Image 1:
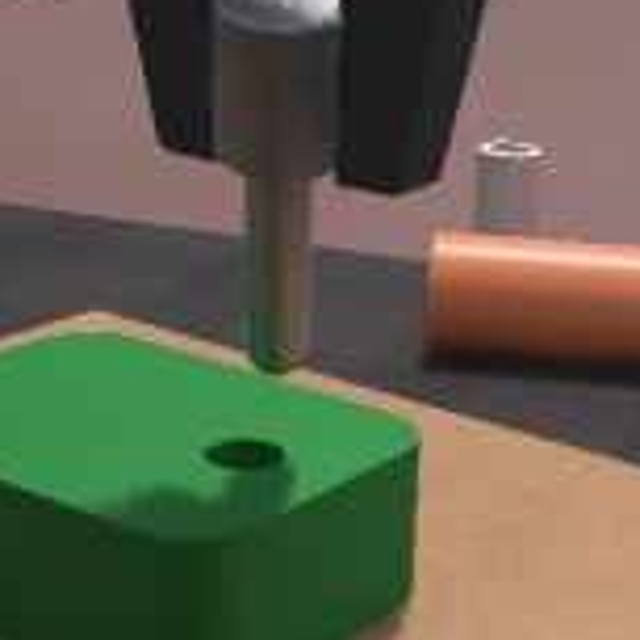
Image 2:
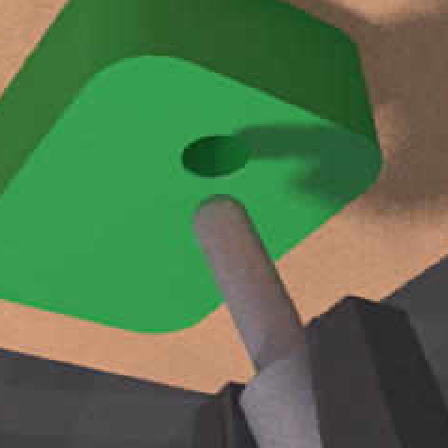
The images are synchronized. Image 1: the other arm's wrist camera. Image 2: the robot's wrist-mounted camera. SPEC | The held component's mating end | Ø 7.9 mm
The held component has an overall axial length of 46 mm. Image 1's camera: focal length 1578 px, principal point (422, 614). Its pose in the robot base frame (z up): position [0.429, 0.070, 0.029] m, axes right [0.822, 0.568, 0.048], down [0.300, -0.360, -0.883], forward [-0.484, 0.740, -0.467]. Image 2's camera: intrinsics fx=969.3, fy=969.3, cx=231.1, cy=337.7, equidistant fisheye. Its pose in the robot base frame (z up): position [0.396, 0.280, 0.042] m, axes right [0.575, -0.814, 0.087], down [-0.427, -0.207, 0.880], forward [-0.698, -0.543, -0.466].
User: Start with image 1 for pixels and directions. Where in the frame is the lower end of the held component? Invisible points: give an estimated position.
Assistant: (275, 369)

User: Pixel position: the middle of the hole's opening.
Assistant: (244, 453)

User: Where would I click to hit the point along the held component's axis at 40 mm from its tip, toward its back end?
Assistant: (281, 56)

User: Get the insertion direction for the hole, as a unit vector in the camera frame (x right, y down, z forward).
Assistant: [-0.05, 0.88, 0.47]

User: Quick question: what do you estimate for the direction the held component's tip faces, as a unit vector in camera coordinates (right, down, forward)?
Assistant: [-0.08, 0.72, 0.69]

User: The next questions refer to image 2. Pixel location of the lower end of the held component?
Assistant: (210, 201)

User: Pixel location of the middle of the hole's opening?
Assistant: (216, 158)

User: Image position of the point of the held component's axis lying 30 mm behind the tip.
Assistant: (297, 384)

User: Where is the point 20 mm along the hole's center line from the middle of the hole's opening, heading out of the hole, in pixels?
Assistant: (227, 273)

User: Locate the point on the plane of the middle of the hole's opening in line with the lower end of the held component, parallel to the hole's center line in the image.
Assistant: (205, 142)

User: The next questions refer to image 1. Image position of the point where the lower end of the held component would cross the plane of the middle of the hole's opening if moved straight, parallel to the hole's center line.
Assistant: (275, 450)

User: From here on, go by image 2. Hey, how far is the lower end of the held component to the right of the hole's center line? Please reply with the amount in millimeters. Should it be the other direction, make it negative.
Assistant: -1

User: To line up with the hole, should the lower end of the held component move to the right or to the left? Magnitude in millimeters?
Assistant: right, 1 mm

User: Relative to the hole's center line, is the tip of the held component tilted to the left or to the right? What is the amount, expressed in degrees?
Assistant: left, 16°

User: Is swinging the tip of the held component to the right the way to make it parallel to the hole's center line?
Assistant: yes

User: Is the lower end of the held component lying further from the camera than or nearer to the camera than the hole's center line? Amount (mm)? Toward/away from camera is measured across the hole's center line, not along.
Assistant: nearer, 4 mm

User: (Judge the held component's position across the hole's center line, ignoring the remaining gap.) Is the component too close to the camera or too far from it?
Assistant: Too close

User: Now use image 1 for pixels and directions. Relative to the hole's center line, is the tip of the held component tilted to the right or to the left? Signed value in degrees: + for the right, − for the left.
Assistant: 0
